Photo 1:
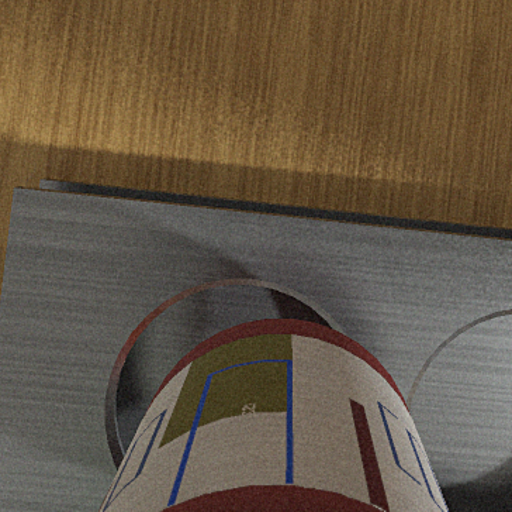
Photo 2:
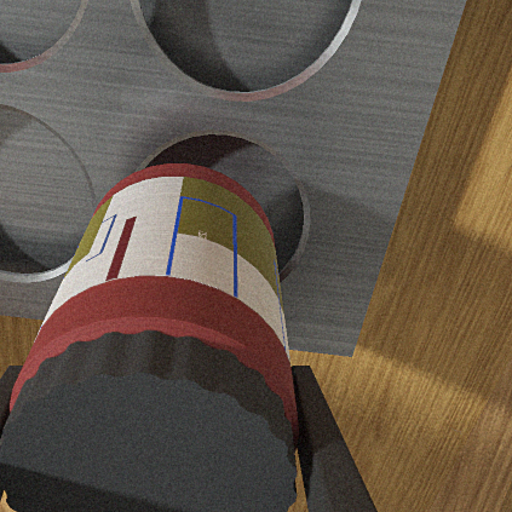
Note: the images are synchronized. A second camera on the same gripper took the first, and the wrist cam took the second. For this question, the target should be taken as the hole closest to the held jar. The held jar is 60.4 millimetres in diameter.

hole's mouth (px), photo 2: (215, 226)
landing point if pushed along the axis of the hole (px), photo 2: (187, 225)
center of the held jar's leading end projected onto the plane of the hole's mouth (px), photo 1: (277, 409)
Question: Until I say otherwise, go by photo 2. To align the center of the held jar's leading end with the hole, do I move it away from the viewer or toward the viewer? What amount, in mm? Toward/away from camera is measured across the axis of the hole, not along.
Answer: toward, 2 mm
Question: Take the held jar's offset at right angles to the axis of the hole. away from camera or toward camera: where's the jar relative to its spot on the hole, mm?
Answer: away from camera, 2 mm
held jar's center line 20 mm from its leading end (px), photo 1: (276, 505)
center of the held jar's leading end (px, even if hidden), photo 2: (181, 253)
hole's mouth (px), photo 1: (237, 410)
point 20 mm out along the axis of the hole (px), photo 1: (233, 450)
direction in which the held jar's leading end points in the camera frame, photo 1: [-0.03, 0.01, 1.00]
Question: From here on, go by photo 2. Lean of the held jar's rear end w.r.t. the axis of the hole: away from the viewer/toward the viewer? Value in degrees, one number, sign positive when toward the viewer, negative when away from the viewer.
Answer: 0
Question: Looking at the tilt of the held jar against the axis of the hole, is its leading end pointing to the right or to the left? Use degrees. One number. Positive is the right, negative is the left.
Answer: -2
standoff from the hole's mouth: 21 mm
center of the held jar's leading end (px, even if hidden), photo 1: (278, 452)
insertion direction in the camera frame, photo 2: [0.07, -0.59, 0.80]
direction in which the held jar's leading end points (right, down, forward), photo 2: [0.04, -0.60, 0.80]
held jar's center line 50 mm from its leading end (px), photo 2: (167, 345)
